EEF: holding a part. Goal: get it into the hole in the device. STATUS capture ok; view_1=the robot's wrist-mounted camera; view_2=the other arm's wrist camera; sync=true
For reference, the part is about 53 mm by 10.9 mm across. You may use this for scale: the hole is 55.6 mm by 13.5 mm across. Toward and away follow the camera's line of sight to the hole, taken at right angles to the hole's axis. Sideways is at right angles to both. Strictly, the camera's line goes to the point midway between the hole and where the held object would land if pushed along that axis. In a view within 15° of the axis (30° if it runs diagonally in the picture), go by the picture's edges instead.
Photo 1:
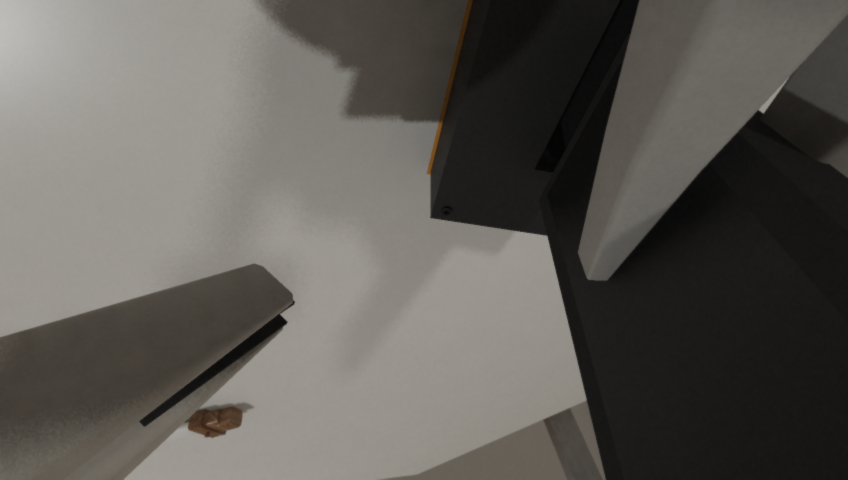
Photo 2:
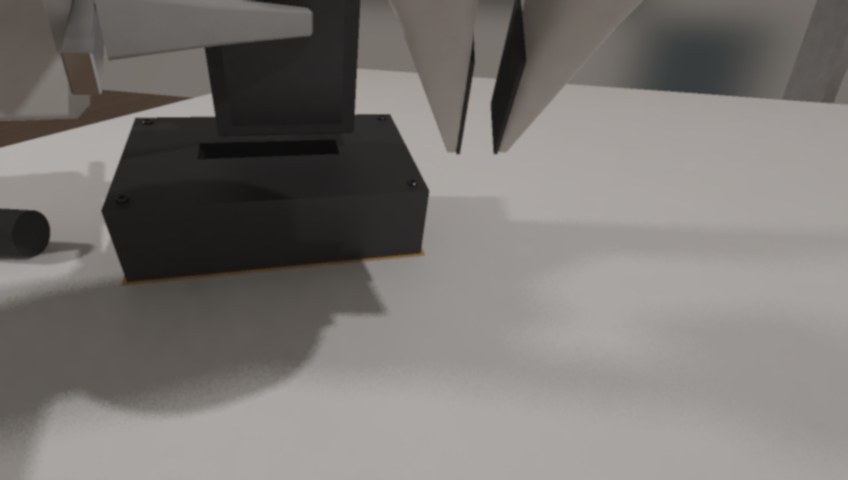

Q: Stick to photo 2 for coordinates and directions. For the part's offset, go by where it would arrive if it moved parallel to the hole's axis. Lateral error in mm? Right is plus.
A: 7.4 mm
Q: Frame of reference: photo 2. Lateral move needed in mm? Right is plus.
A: -7.4 mm
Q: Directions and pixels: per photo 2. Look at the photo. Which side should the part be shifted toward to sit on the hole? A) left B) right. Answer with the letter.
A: A
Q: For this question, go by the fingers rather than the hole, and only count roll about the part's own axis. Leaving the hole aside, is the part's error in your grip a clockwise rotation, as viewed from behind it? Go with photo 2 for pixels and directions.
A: Yes
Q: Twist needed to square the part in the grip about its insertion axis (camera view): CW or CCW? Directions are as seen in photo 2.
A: CCW
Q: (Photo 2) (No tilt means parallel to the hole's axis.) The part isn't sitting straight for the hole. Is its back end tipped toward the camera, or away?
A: Toward
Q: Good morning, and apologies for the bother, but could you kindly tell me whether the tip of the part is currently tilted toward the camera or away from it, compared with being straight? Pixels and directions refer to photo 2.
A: Away
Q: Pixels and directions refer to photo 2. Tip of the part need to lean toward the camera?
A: Yes
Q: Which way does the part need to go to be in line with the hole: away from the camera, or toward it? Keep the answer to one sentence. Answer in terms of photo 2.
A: It needs to go toward the camera.
